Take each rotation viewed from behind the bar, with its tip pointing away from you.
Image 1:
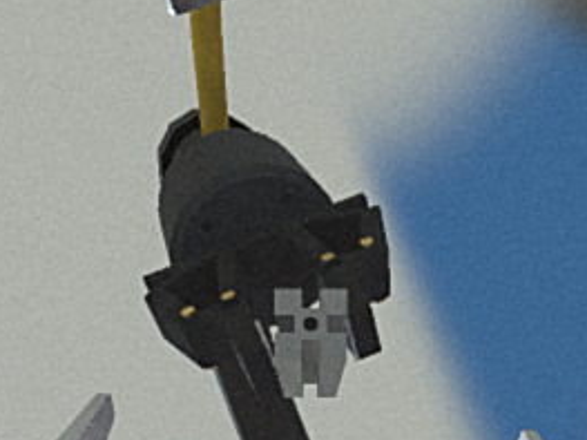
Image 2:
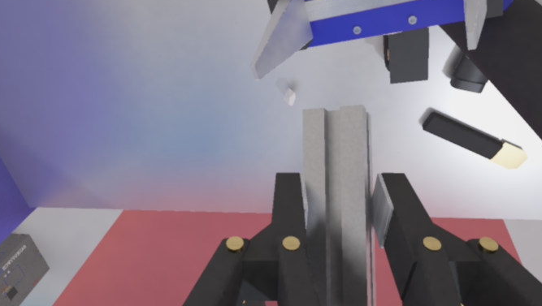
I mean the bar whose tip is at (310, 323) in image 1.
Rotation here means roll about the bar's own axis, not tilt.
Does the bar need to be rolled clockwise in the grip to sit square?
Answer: yes
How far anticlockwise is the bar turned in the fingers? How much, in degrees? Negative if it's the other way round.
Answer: +22.4
